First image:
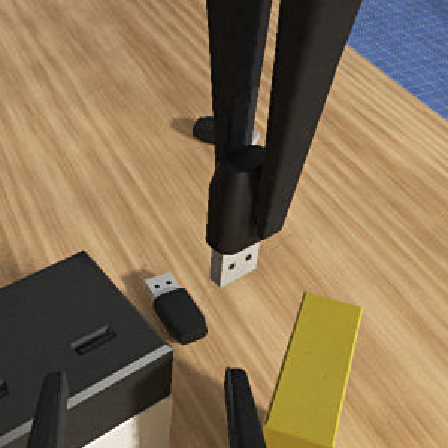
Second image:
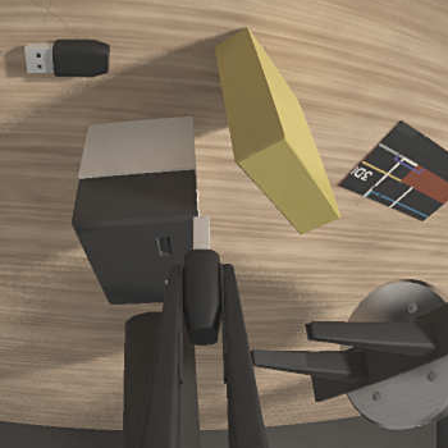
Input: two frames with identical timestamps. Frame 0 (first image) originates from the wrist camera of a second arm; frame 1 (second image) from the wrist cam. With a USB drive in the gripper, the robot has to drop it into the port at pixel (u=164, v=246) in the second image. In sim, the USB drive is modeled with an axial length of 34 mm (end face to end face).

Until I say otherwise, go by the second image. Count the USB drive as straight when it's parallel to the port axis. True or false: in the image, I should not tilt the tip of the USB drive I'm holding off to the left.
False

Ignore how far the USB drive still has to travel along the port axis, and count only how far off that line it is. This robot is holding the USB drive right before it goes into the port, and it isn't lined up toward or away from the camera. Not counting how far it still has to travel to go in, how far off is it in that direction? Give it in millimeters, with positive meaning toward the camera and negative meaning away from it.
+35 mm

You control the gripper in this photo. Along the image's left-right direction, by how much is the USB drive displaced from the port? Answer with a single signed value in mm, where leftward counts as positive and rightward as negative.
-13 mm
